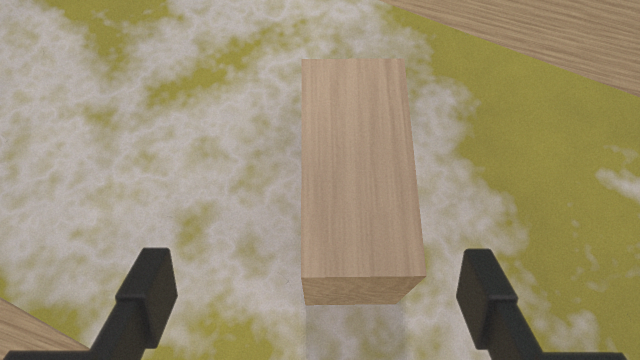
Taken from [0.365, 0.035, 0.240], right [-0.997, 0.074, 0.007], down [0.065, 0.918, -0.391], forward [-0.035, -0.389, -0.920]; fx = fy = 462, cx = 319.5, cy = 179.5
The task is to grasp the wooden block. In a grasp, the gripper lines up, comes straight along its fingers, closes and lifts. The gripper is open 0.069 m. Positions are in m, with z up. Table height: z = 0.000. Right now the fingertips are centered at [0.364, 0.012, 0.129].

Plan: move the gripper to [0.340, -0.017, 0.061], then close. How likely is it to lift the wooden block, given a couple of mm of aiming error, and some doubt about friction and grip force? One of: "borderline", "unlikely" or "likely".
likely
